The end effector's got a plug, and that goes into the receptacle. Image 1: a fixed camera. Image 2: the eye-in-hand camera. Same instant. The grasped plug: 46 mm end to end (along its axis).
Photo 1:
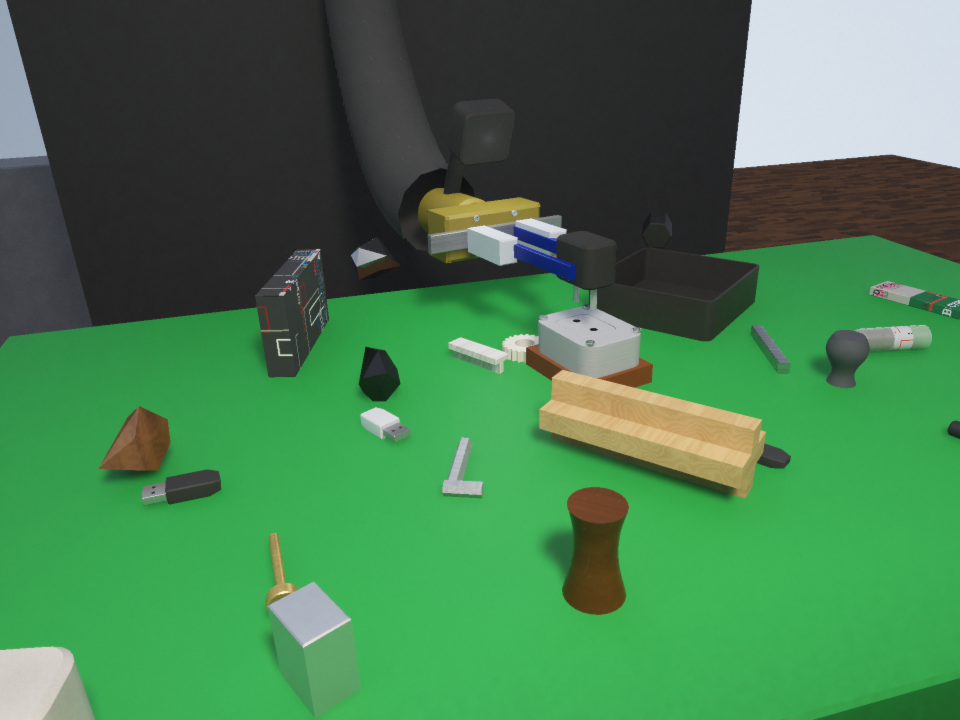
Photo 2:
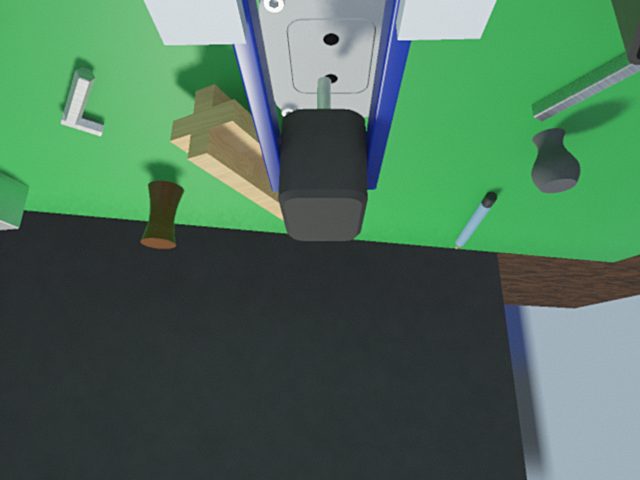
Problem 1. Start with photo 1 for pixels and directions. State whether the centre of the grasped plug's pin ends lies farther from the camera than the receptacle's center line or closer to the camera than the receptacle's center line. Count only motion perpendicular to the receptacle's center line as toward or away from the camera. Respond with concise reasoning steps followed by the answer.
Photo 1: tip at (584, 305), receptacle at (585, 325)
Photo 2: tip at (324, 99), receptacle at (330, 60)
Let g be the gap along the axis, d the offset away from photo 1's camera, and s the offset to the right in photo 1
s ≈ -0.8 mm
In photo 1 it looks 13.2 mm out along the axis: 0.93 g + 0.37 d = 13.2
In photo 2 it looks 12.3 mm out along the axis: 0.74 g - 0.53 d + 0.41 s = 12.3
Solving: g = 15.2 mm, d = -2.6 mm
Answer: Closer
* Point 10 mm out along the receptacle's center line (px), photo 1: (585, 311)
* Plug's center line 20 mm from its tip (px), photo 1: (585, 276)
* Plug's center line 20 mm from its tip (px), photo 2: (323, 149)
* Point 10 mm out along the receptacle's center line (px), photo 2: (330, 83)
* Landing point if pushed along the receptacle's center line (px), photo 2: (324, 63)
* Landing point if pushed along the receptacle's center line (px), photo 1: (583, 326)
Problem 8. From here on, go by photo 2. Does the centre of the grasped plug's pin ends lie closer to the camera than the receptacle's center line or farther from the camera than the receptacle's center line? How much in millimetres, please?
1.5 mm farther
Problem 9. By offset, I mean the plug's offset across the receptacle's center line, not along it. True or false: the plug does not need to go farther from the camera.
True
